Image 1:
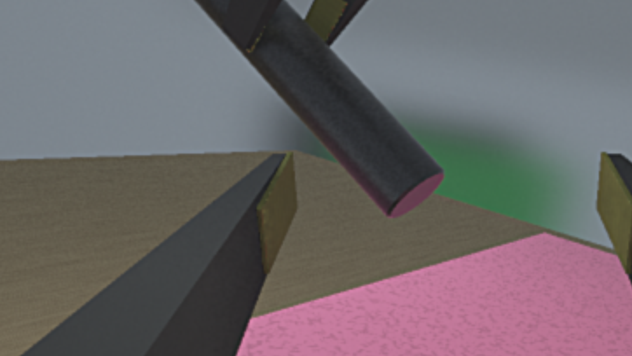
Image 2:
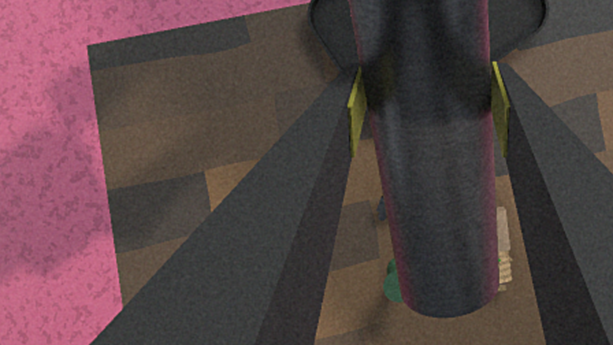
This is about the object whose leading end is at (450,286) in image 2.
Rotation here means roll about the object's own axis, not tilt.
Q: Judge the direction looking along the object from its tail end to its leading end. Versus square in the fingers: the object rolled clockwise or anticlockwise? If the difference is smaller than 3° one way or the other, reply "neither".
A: Anticlockwise
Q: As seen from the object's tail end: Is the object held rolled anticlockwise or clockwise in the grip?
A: Anticlockwise
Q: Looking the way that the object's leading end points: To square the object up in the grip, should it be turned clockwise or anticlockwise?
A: Clockwise
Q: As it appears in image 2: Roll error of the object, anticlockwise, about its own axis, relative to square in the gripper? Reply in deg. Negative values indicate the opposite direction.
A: 6
